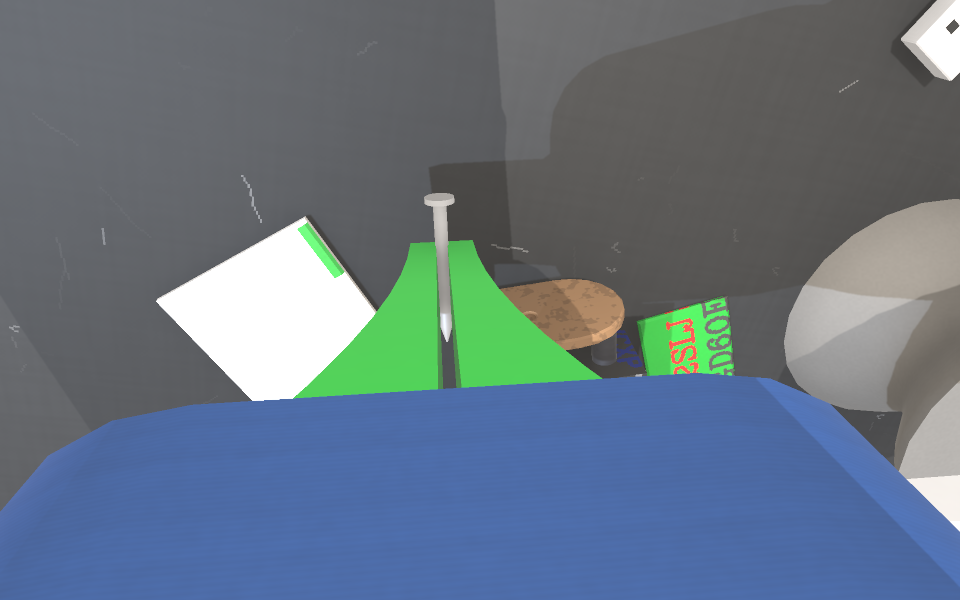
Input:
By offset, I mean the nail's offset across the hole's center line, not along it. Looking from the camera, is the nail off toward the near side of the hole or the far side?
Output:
Near side
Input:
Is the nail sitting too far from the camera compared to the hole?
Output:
No
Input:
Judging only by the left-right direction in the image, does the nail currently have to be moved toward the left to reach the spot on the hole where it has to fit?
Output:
No
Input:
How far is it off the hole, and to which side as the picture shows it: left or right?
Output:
16.8 mm to the left
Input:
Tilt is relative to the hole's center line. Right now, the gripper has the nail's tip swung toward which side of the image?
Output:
Left
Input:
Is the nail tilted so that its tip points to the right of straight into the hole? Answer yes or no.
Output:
no
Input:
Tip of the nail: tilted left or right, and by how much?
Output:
Left by 6°
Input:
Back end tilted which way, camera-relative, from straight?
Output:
Away from the camera.
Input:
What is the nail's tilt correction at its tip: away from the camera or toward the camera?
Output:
The tip needs 6° away from the camera.
